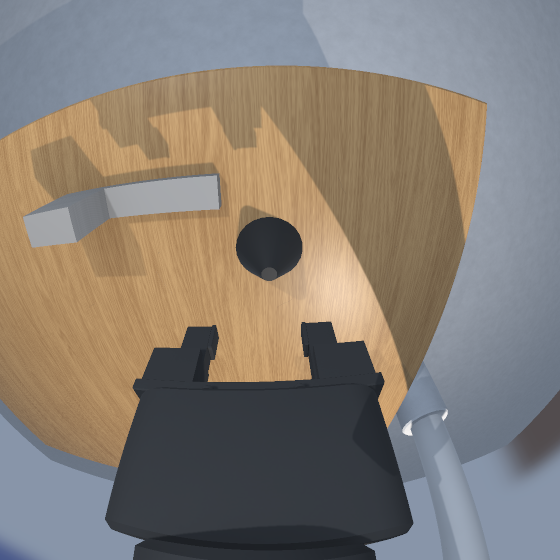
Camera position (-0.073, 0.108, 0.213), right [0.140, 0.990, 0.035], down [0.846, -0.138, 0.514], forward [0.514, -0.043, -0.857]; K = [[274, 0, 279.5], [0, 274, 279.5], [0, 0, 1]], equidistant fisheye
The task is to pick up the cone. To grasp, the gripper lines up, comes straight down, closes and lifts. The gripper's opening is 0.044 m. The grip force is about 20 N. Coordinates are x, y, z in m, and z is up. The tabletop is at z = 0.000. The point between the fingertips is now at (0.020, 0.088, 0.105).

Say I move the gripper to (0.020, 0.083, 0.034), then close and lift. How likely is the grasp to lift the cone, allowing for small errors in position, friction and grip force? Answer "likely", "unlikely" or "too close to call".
too close to call

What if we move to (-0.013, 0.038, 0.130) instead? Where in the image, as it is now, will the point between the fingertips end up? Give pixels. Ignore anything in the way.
(131, 321)

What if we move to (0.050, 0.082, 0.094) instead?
(259, 353)

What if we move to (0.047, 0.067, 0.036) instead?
(241, 300)

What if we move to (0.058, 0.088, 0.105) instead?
(270, 374)

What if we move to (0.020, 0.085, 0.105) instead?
(254, 330)

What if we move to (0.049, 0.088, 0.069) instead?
(268, 326)

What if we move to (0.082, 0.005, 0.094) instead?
(168, 390)

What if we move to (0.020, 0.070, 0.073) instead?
(231, 299)
